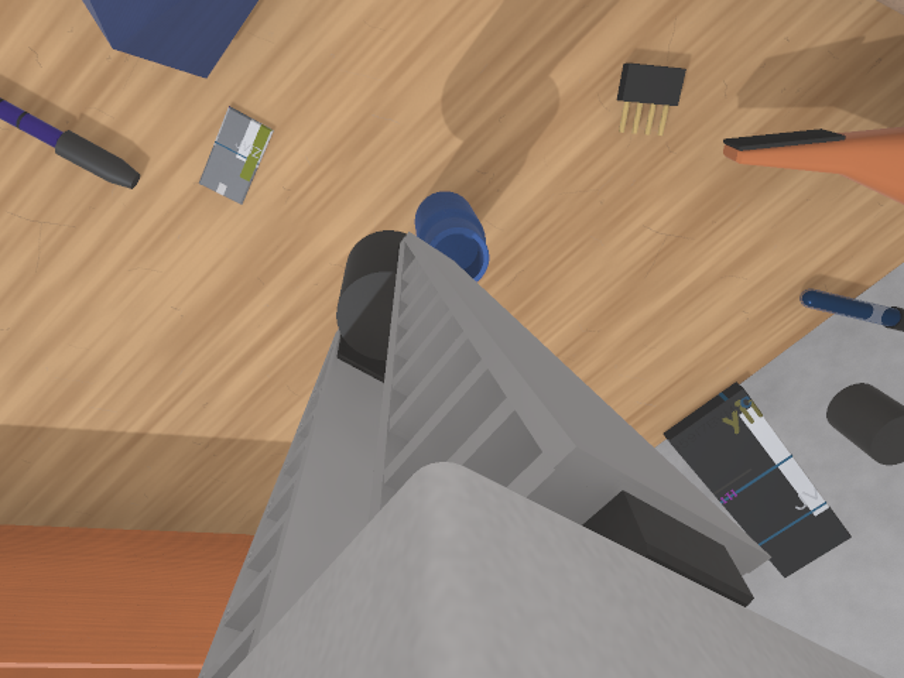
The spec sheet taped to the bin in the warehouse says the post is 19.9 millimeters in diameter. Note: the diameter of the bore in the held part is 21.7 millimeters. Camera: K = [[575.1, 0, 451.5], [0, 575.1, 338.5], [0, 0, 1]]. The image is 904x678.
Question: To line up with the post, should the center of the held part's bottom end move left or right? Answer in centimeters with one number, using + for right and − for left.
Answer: 2.11

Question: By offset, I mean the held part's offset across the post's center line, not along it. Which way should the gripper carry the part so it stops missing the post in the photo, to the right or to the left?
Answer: It should carry it to the right.

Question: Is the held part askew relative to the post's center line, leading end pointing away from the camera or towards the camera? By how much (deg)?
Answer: 7° towards

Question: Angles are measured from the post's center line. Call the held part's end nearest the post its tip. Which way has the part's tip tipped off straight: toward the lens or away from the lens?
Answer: Toward the lens, by 7°.
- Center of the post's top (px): x=457, y=259
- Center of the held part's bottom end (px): x=390, y=271
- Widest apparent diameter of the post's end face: 64 px
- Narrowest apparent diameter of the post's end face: 61 px
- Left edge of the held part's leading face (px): x=346, y=277
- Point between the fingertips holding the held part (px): x=392, y=297
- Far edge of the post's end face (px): x=461, y=289
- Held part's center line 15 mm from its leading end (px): x=389, y=293
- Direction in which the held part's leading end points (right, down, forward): [-0.07, -0.52, 0.85]
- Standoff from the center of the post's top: 0.29 cm
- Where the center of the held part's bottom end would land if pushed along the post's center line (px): x=390, y=268
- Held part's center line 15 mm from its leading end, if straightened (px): x=389, y=287
